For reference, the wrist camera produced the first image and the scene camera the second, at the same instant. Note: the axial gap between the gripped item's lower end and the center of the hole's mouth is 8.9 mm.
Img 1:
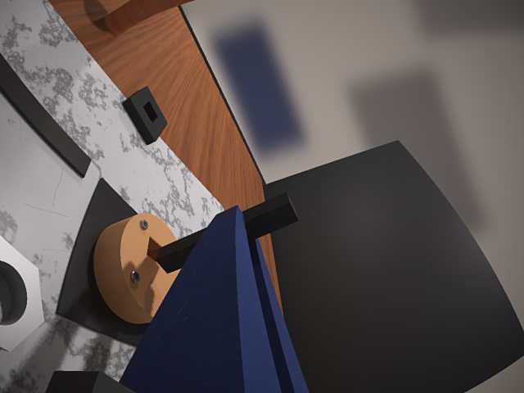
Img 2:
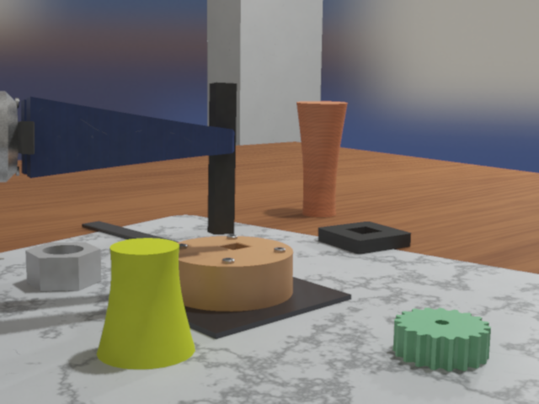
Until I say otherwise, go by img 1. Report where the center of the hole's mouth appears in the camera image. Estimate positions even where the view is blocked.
(155, 250)

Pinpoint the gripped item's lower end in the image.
(163, 260)

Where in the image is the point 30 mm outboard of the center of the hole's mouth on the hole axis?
(193, 239)

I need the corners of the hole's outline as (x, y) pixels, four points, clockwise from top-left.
(150, 236), (162, 247), (160, 264), (147, 254)

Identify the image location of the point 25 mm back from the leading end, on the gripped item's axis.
(196, 247)

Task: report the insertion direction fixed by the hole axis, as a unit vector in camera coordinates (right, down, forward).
[-0.94, 0.32, 0.16]

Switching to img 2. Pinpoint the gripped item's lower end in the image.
(220, 233)

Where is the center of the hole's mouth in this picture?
(234, 245)

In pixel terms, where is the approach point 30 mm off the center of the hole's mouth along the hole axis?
(235, 195)

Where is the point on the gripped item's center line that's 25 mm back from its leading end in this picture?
(221, 189)

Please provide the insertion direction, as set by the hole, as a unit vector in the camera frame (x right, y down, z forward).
[-0.01, 0.98, 0.18]

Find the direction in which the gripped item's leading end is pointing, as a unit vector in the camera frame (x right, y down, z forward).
[-0.02, 1.00, 0.08]

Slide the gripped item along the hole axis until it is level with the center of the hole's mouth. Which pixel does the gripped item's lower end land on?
(220, 248)

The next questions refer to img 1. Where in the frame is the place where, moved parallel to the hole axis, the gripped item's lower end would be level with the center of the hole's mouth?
(152, 263)

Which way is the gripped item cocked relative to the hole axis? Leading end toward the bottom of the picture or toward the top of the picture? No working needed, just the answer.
down

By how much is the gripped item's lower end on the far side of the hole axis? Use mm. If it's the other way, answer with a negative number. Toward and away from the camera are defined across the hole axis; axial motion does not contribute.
-6.7

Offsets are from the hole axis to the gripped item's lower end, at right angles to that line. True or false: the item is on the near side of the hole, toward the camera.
True

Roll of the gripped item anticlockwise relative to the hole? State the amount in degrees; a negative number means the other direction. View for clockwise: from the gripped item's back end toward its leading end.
-20

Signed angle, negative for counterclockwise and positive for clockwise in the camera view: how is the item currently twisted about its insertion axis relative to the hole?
20°

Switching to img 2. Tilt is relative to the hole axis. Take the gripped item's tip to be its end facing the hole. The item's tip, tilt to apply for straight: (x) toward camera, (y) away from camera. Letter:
y

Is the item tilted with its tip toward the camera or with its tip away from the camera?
It's tilted 5° with its tip toward the camera.
